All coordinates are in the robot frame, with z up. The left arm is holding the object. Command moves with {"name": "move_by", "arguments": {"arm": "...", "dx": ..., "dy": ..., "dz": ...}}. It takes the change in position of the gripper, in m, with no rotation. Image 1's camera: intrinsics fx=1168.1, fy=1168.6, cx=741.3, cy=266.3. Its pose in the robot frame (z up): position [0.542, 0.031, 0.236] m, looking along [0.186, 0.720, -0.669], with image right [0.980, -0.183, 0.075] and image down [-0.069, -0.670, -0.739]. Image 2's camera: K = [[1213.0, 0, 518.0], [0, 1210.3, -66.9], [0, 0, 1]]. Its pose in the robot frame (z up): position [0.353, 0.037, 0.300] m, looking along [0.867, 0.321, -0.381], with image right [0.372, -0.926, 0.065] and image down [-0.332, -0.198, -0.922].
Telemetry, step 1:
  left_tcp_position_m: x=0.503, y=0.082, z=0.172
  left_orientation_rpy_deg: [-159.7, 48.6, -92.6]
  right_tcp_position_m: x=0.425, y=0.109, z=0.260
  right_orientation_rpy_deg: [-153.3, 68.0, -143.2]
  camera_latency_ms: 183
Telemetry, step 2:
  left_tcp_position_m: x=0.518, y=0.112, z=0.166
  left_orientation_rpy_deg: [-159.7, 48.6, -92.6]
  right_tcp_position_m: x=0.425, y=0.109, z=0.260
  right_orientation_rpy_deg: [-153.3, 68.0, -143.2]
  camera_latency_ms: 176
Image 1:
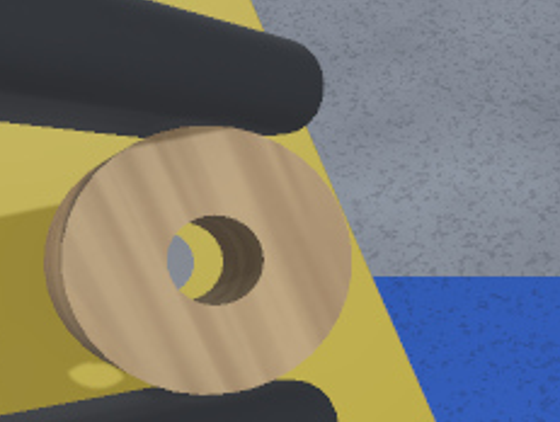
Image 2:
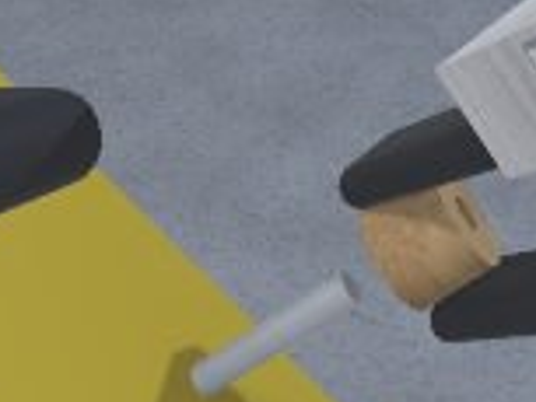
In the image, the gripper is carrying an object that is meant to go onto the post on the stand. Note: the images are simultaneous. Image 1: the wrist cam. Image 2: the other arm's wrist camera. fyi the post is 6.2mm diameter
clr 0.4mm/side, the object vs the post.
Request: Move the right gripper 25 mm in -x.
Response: {"name": "move_by", "arguments": {"arm": "right", "dx": -0.025, "dy": 0.000, "dz": 0.000}}
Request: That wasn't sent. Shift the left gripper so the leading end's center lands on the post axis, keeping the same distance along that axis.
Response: {"name": "move_by", "arguments": {"arm": "left", "dx": 0.000, "dy": 0.000, "dz": 0.000}}
